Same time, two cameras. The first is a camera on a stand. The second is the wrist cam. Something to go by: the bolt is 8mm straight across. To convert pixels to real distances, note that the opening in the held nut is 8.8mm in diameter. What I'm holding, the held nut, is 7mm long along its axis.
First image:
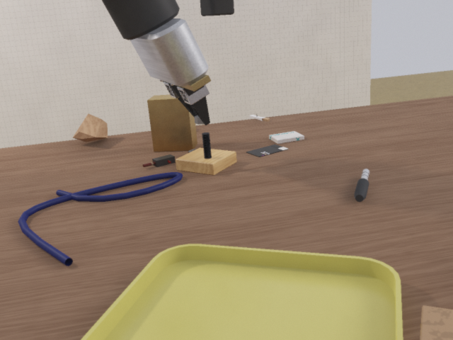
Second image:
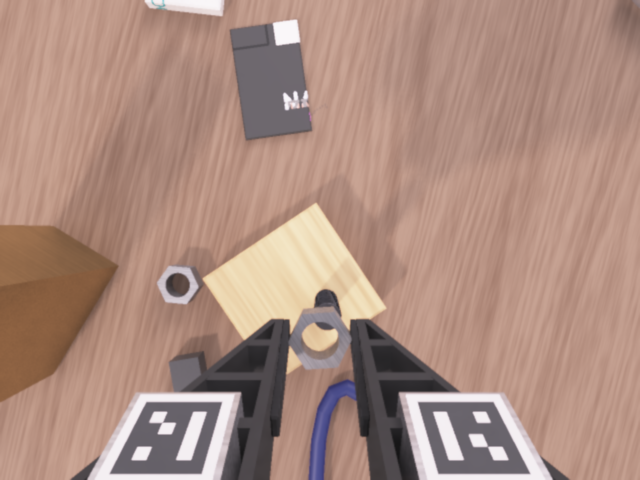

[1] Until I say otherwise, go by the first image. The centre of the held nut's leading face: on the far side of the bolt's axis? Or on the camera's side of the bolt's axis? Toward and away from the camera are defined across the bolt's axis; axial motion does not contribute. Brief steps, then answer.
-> The first image: leading end at [202, 122], bolt at [205, 133]
The second image: leading end at [320, 333], bolt at [327, 316]
Let g be the gap along the axis, d the offset away from the first image's camera, and s the offset to the right in the first image
s ≈ -2.3 mm
In the first image it looks 10.5 mm out along the axis: 0.97 g + 0.24 d = 10.5
In the second image it looks -2.2 mm across the axis (right is positive): -0.9 d + 0.43 s = -2.2
Solving: g = 10.5 mm, d = 1.3 mm
Final answer: Far side
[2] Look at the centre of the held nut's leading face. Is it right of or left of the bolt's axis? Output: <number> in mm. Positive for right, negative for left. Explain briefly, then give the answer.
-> Leading end at [202, 122], bolt at [205, 133]
Gap along the axis ≈ 10.5 mm
Pushed straight on, it lands at [203, 133]
Its miss has a component of 2.3 px left
Scale that way ≈ 1.01 px/mm
Offset = 2.3 / 1.01 = 2.3 mm
Final answer: -2.3
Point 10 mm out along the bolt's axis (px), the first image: [204, 123]
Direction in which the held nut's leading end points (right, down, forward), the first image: [0.08, 0.94, 0.32]
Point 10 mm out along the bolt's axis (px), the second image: [328, 325]
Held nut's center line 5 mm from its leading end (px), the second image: [320, 338]
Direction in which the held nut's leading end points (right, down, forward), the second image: [0.00, -0.02, 1.00]
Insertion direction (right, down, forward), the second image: [0.00, -0.02, 1.00]
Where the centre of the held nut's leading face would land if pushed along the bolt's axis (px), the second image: [320, 323]
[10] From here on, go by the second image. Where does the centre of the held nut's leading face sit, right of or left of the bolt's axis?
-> Left
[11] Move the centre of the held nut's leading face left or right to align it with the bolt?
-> Right
